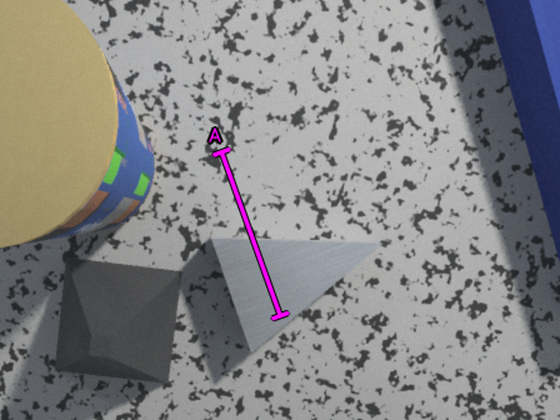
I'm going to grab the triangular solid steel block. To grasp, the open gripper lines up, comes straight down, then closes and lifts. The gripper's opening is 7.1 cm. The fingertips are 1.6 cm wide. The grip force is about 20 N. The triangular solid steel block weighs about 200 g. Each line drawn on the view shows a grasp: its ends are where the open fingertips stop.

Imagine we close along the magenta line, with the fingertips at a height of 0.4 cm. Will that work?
No.
